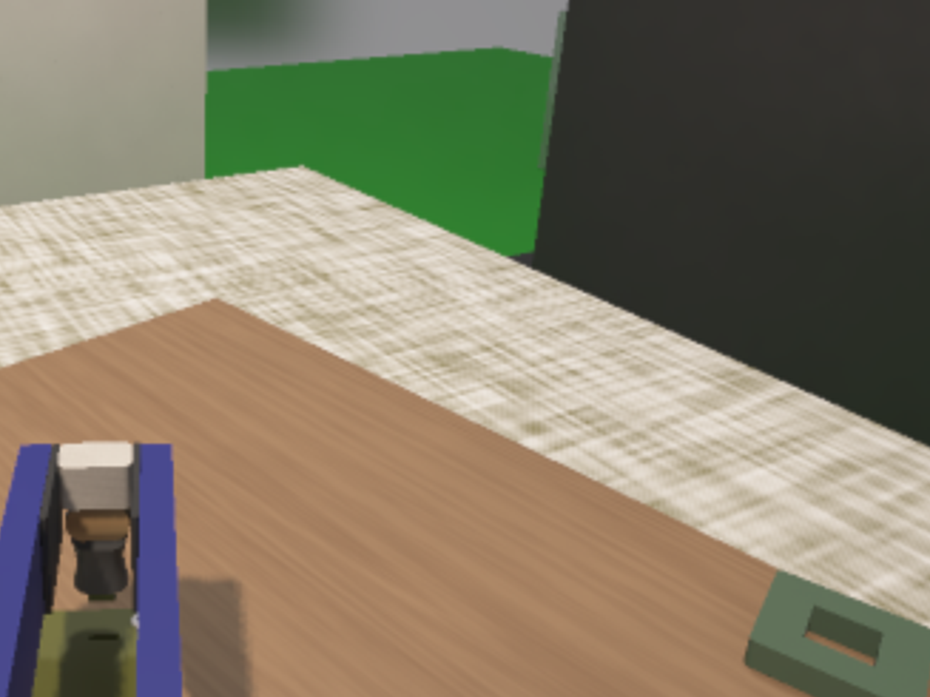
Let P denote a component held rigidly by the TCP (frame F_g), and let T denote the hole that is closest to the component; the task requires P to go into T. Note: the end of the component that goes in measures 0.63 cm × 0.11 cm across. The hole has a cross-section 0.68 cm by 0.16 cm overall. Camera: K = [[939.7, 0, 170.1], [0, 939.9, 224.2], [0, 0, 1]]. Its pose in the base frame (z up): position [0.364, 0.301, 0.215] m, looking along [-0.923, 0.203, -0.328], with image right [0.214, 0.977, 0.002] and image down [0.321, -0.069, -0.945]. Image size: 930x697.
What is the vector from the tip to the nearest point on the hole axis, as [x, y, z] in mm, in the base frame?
[3.2, -0.2, 0.0]

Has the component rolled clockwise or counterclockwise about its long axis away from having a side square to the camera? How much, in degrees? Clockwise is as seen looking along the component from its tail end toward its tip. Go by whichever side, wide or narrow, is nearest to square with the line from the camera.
Can't tell exactly from this view: probably between 17° clockwise and 17° counterclockwise. I'd look again from closer, or from another side.

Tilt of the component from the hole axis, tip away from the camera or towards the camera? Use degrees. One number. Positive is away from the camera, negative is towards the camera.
+4

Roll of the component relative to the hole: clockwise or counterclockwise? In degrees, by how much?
Hard to tell from this view: somewhere between 16° clockwise and 17° counterclockwise. A closer look or another angle would help.

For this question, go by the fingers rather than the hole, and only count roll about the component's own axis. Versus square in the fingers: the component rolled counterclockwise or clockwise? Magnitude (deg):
Can't tell exactly from this view: probably between 28° clockwise and 6° counterclockwise. A closer look or another angle would help.

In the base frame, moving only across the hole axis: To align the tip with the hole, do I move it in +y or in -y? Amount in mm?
-y, 0.2 mm

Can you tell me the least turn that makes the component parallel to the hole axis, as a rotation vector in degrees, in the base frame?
[-1, -4, 0]

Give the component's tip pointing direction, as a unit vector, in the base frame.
[-0.07, 0.02, -1.00]

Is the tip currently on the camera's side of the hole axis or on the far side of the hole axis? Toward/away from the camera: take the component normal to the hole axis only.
far side

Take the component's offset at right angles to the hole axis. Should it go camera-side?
Yes.

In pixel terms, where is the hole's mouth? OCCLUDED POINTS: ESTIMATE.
[104, 636]

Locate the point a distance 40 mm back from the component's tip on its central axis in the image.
[95, 457]

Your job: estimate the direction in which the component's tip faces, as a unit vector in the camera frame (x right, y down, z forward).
[0.01, 0.92, 0.39]

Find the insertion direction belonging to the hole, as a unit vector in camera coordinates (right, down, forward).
[0.00, 0.94, 0.33]

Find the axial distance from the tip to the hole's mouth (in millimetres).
7.7 mm

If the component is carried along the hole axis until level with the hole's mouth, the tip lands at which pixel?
[103, 626]
